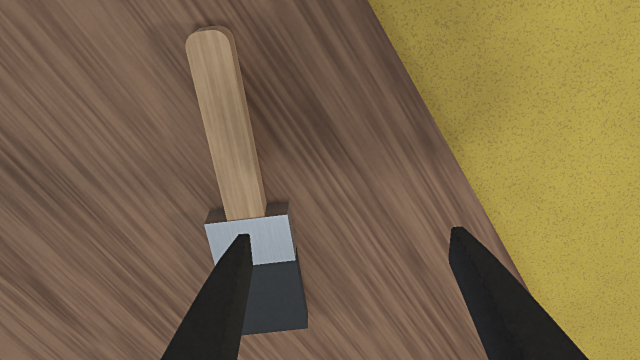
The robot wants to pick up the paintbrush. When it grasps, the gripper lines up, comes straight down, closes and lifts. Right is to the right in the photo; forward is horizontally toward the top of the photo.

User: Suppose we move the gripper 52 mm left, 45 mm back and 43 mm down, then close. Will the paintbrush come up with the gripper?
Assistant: No

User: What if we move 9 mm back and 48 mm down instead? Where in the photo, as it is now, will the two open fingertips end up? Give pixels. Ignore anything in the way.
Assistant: [264, 206] and [420, 201]

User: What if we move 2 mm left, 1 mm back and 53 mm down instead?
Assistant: [260, 185] and [415, 180]
